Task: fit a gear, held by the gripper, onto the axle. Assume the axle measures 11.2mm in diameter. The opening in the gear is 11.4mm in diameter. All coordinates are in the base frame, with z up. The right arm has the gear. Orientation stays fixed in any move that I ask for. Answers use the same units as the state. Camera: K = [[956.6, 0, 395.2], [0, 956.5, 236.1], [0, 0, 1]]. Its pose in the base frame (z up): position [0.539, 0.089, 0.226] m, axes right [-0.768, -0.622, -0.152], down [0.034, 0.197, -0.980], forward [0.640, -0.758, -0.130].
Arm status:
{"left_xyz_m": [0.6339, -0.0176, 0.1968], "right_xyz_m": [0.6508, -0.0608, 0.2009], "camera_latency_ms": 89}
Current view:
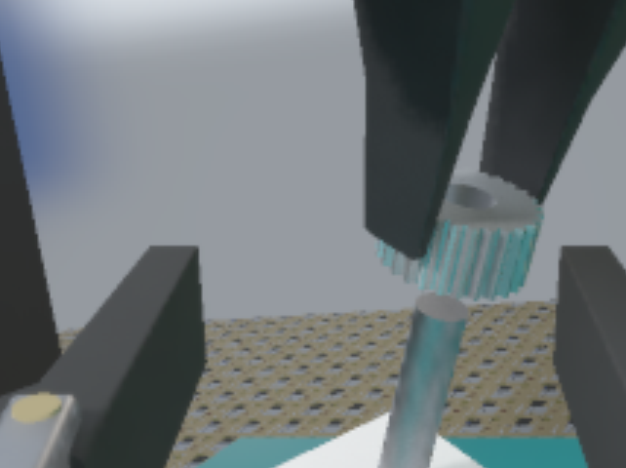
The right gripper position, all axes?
[0.6508, -0.0608, 0.2009]
